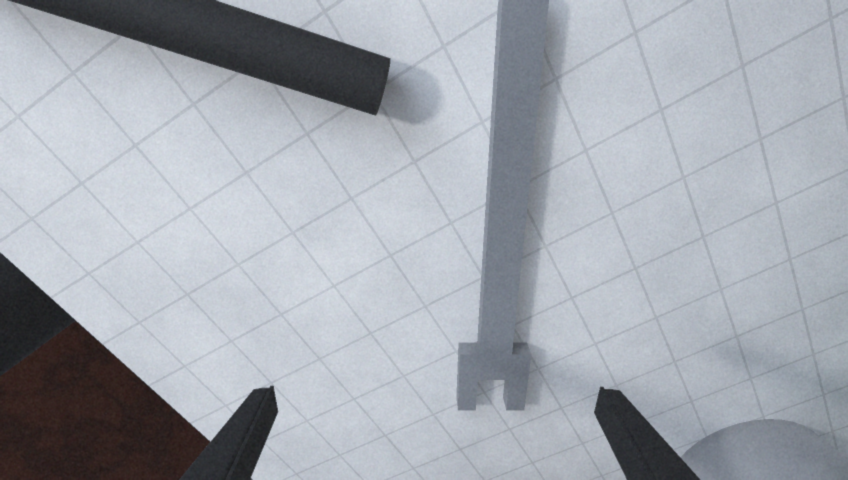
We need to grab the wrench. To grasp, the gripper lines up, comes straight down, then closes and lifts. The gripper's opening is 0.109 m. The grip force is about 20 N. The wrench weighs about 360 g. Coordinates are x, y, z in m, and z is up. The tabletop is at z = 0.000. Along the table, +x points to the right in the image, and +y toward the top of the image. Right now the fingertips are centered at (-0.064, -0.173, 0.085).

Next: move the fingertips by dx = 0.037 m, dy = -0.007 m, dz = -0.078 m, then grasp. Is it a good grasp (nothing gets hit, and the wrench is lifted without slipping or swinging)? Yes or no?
Yes
